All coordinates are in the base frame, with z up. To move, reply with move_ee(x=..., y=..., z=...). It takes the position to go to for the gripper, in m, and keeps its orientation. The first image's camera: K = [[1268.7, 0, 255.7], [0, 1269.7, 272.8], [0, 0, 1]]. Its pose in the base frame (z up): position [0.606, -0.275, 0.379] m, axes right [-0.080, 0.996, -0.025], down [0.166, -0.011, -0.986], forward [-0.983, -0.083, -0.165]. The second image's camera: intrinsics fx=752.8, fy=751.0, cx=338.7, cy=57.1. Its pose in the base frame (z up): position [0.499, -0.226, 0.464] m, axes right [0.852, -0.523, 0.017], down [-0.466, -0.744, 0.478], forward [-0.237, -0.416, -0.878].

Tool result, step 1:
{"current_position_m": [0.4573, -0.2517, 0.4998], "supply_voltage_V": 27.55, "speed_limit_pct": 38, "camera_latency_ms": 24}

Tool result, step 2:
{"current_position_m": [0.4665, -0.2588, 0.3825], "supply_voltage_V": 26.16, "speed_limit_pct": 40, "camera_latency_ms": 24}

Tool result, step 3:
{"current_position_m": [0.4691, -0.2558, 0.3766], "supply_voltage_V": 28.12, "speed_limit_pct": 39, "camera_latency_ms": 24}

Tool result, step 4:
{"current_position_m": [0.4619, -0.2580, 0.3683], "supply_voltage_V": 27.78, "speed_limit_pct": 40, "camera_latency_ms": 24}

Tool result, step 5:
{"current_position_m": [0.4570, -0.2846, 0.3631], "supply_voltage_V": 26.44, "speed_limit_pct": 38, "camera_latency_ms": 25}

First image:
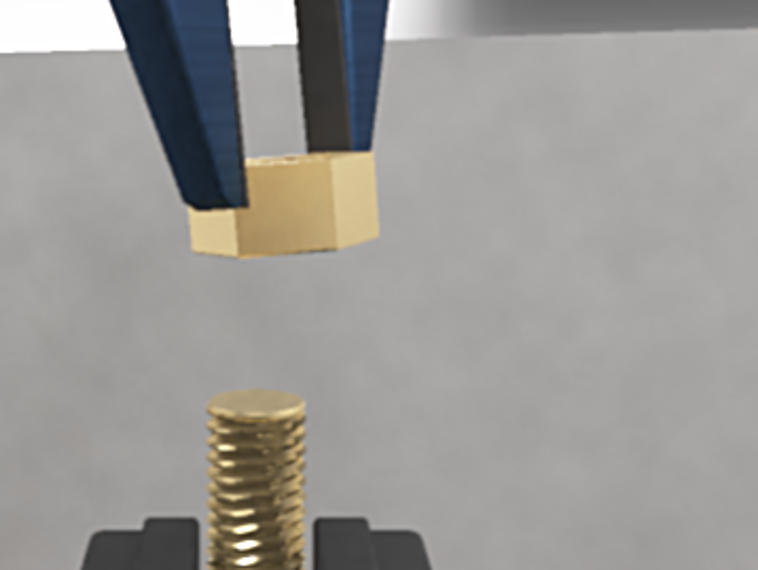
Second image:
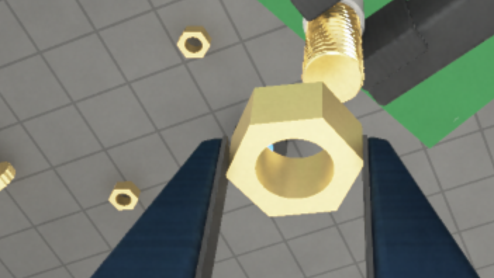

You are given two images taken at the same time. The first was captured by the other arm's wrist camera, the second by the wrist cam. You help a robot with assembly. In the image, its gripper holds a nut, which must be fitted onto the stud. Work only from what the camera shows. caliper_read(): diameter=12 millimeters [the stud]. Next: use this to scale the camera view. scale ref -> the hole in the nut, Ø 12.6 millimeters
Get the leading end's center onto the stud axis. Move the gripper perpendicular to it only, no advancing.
move_ee(x=0.4621, y=-0.2877, z=0.3632)
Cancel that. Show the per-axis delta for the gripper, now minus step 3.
[-0.0121, -0.0288, -0.0135]
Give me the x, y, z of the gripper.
[0.4570, -0.2846, 0.3631]
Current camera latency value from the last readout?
25 ms
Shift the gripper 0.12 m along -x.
move_ee(x=0.3370, y=-0.2846, z=0.3631)
